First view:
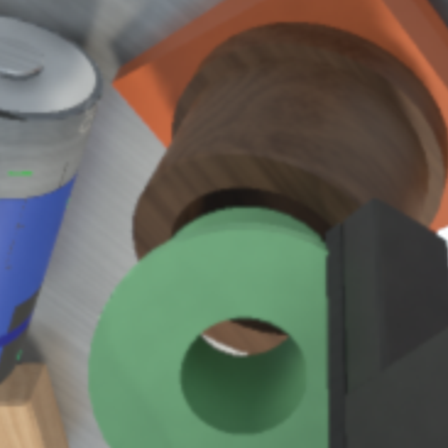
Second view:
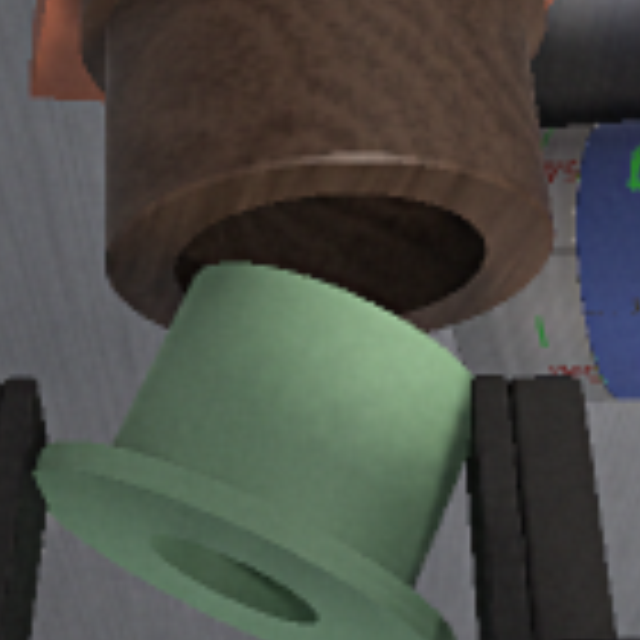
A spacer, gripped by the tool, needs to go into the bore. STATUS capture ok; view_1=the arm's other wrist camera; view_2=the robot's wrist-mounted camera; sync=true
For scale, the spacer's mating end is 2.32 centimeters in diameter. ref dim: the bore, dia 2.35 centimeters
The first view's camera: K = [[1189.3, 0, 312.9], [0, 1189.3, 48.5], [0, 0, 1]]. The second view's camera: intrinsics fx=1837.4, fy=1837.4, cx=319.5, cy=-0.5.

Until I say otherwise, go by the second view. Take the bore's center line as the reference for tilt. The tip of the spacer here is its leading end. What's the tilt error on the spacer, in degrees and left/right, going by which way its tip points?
27° right
